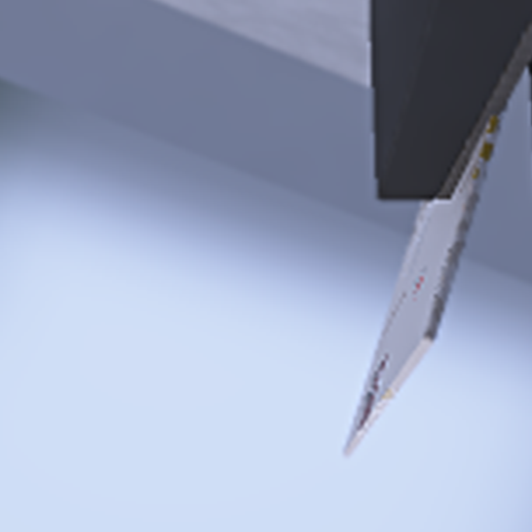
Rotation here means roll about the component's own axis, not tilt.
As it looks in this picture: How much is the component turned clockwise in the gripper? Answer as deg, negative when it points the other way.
19
